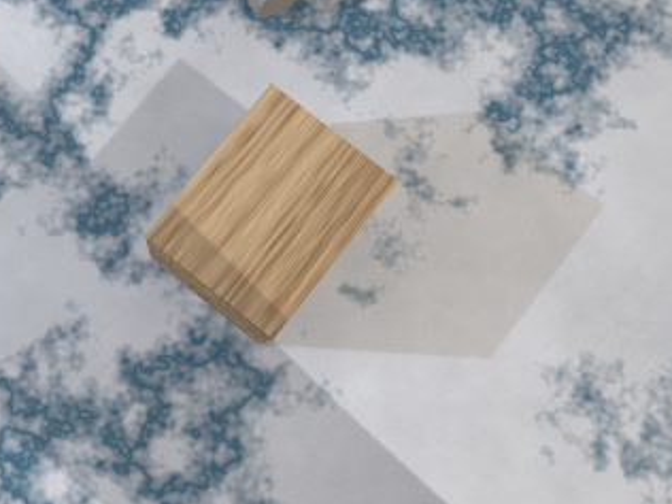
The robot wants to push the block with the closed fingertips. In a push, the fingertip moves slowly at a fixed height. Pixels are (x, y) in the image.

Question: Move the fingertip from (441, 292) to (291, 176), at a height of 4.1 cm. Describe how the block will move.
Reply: It slides, and turns counterclockwise by about 40° (seen from above).
